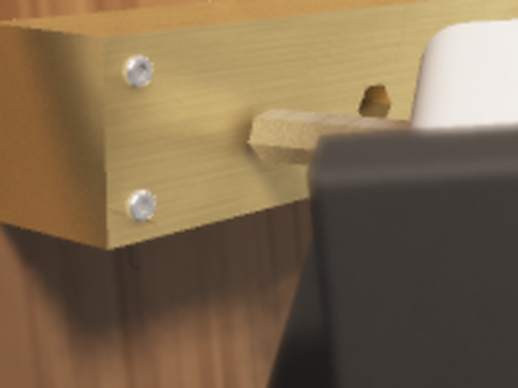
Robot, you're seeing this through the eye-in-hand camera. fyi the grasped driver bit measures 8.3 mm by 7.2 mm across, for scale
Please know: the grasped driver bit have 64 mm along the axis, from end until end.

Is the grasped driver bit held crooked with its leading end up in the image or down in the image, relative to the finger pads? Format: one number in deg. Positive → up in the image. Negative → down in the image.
-4

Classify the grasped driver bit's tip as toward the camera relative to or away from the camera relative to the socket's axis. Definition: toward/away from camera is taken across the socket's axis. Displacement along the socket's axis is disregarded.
toward

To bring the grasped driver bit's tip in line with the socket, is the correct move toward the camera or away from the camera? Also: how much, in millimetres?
away, 26.6 mm

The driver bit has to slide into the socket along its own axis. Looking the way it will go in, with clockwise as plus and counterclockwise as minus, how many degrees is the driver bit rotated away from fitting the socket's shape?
-10°

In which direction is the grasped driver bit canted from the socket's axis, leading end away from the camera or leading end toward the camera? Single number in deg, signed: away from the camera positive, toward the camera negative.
-3

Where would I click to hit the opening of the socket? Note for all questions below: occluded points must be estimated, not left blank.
(375, 106)

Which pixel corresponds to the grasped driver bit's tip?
(264, 134)

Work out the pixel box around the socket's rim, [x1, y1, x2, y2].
[359, 84, 390, 129]

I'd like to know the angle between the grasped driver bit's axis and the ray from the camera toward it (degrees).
47°

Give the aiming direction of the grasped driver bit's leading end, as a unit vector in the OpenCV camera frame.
[-0.85, -0.03, 0.53]

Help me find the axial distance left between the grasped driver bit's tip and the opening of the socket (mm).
1.4 mm

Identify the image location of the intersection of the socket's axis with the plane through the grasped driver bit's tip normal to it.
(381, 107)

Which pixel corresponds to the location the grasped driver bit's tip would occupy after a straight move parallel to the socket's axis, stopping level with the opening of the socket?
(258, 133)
